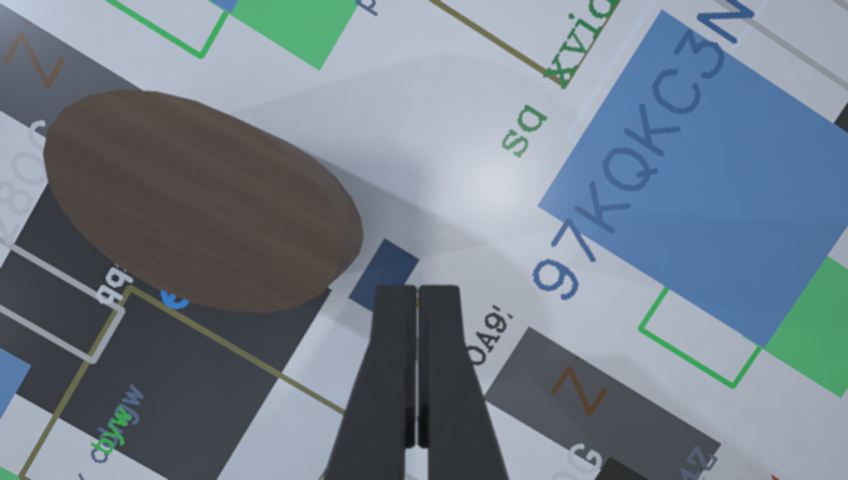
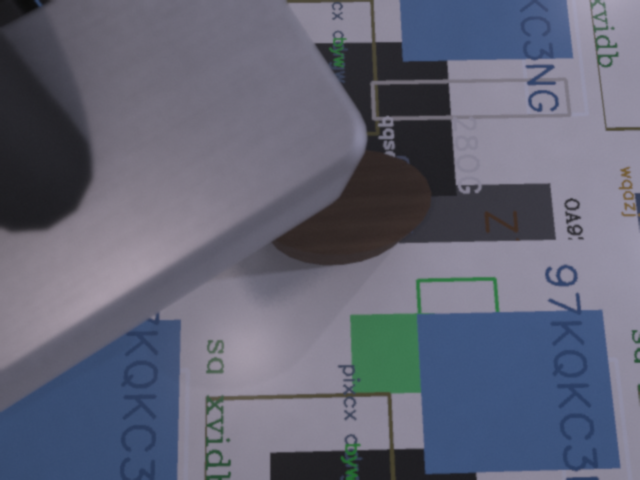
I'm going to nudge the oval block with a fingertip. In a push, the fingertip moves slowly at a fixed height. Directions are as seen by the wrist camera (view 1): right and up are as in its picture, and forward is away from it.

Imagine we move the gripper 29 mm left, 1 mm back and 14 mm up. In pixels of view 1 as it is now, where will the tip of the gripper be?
(298, 249)

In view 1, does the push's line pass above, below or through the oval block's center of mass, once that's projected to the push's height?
Through it

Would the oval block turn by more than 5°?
No

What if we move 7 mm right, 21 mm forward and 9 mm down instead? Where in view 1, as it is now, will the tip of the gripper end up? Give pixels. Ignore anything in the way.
(442, 326)

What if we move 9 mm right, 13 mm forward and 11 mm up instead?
(451, 259)

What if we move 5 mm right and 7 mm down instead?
(438, 333)

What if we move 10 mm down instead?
(417, 348)
